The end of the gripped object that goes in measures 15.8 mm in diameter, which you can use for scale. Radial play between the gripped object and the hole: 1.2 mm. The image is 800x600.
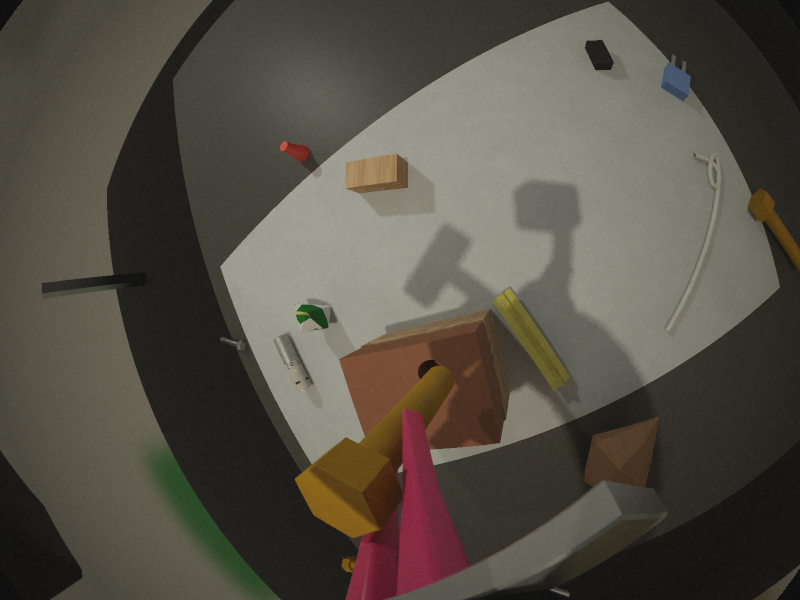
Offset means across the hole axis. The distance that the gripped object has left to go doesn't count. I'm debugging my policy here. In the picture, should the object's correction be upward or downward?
Downward
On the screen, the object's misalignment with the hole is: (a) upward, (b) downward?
(a) upward
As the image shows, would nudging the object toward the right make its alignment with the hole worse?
Yes
